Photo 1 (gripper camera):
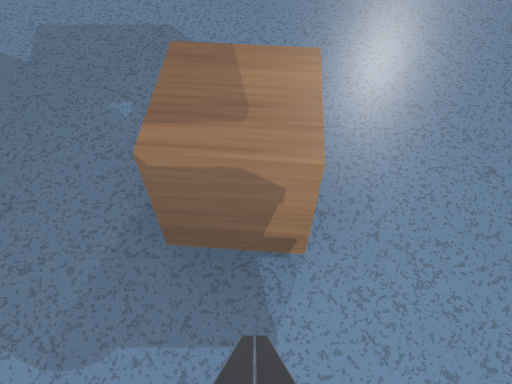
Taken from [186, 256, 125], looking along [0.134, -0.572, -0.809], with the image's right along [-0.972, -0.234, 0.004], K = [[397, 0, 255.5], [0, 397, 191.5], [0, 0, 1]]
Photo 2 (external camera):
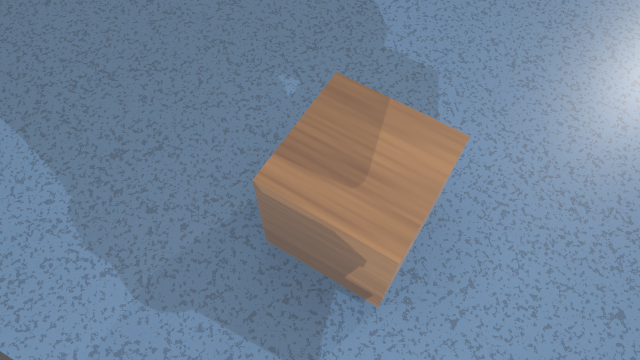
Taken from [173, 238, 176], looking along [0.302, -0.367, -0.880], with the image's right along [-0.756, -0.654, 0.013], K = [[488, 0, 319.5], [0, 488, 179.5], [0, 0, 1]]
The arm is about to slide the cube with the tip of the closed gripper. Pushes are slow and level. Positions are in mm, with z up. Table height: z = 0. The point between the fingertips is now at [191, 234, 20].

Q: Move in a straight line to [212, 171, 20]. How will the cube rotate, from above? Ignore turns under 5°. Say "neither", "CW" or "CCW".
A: neither
